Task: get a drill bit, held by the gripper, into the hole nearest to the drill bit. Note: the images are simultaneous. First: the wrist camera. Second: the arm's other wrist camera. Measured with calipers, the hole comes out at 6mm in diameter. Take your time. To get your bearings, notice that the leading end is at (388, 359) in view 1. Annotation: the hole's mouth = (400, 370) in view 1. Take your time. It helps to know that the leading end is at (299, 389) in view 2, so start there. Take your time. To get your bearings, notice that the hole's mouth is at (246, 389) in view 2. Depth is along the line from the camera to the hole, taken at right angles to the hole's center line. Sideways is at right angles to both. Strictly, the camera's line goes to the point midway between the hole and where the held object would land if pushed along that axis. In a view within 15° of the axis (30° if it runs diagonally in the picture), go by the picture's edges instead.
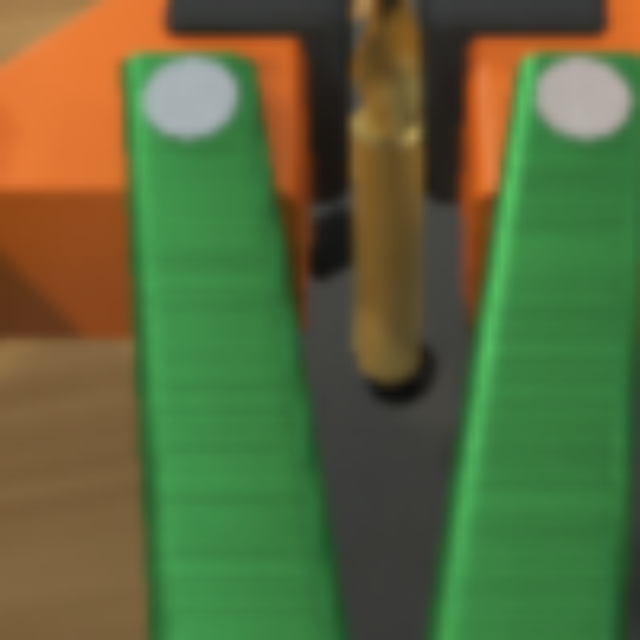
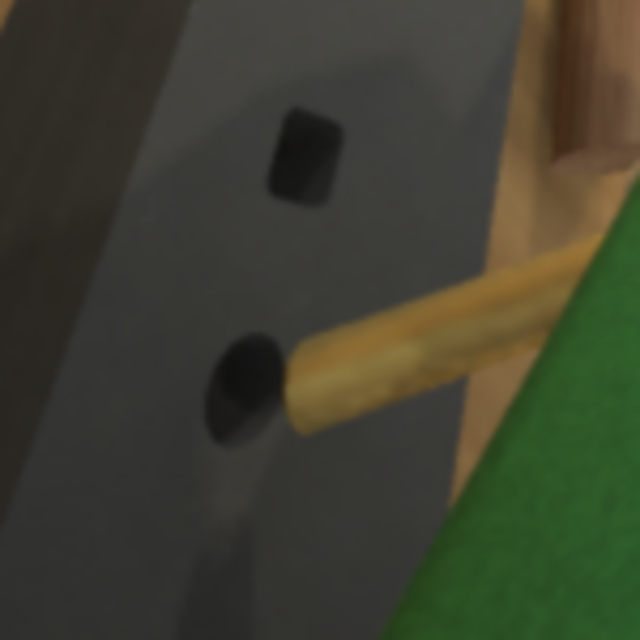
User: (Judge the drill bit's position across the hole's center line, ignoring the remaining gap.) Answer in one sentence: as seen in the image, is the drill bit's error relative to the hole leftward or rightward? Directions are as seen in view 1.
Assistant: Its error is leftward.
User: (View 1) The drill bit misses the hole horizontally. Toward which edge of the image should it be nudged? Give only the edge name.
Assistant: right
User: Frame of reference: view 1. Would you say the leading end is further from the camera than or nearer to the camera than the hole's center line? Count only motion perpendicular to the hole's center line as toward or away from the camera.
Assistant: nearer
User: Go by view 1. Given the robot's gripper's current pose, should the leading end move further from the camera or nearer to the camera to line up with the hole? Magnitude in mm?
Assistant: 1.1 mm further
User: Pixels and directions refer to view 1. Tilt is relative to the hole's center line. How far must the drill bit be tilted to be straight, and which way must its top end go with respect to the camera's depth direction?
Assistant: 12 degrees, top end toward the camera
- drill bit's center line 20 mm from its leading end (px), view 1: (388, 172)
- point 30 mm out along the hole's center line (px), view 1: (339, 172)
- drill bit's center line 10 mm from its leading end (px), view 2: (472, 325)
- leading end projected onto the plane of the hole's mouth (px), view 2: (230, 406)
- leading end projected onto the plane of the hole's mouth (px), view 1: (396, 385)
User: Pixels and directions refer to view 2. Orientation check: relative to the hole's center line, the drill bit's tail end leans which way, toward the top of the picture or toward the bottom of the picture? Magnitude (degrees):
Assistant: 5° up
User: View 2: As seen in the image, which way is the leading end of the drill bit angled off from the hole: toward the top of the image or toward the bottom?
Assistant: bottom
